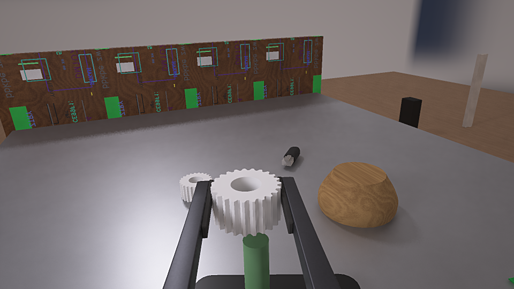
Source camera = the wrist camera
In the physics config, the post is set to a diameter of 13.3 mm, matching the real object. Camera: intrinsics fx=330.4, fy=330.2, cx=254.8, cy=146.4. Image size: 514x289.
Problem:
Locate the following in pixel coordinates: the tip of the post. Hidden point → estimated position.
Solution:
[255, 239]

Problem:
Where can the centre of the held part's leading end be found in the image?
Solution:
[247, 215]

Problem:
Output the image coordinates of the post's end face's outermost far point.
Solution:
[255, 231]

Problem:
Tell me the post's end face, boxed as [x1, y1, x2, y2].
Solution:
[242, 231, 268, 248]

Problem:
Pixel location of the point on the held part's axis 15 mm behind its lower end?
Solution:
[246, 189]

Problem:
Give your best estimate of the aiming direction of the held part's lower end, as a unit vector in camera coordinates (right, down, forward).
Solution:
[0.03, 0.93, 0.37]

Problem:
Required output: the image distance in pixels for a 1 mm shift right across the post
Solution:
2.0

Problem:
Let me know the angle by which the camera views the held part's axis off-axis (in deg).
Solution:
56°

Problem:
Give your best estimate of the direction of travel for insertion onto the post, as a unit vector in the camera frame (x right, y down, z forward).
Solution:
[0.03, 0.93, 0.37]

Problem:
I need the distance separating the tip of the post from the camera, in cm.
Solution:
17.4 cm

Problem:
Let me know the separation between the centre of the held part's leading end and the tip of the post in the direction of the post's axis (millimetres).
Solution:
10 mm

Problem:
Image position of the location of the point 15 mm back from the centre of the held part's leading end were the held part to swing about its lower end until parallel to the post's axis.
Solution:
[246, 189]

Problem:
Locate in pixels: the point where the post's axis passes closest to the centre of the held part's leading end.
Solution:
[255, 223]

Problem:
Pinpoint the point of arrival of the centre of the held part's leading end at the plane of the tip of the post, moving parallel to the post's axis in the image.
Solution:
[248, 231]

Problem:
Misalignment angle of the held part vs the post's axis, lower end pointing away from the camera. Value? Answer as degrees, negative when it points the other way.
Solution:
0

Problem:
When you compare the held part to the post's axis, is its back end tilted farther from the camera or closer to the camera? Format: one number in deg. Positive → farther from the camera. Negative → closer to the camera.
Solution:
0

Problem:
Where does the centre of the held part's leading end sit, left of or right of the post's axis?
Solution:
left

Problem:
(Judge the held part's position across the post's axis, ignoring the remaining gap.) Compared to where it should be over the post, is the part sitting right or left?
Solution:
left

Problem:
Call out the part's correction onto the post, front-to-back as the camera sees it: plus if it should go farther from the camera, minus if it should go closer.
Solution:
-7 mm

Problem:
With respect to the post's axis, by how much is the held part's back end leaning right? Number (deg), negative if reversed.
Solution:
0

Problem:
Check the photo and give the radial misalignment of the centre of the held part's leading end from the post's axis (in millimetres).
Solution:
8 mm
